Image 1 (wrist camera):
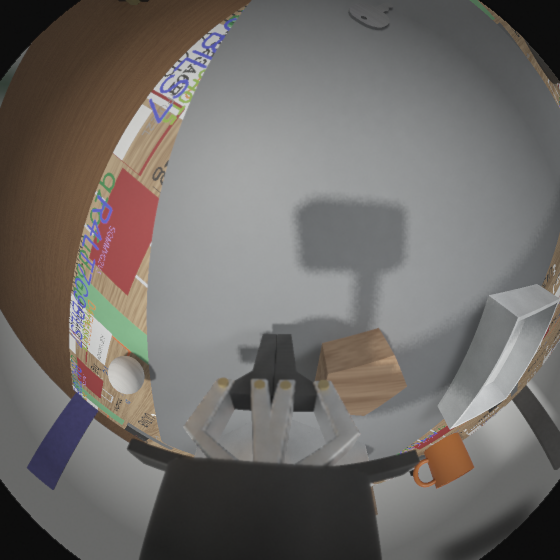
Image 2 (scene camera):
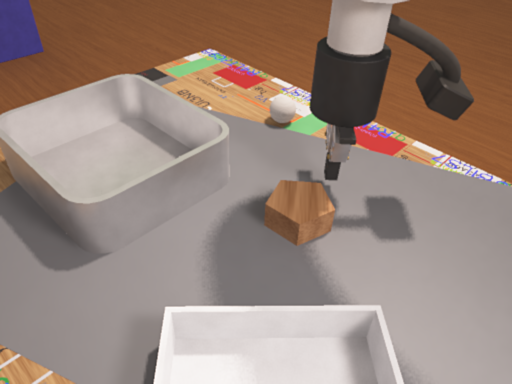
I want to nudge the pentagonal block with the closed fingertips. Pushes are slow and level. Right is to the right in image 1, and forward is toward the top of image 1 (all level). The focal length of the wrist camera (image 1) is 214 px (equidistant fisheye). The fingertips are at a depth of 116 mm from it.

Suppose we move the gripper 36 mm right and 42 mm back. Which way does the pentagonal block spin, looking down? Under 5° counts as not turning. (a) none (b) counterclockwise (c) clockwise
b

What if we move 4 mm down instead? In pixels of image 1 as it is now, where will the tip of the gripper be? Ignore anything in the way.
(277, 337)

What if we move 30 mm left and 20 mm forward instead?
(221, 311)

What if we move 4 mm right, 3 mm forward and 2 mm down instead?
(284, 336)

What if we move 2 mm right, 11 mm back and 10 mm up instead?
(279, 369)
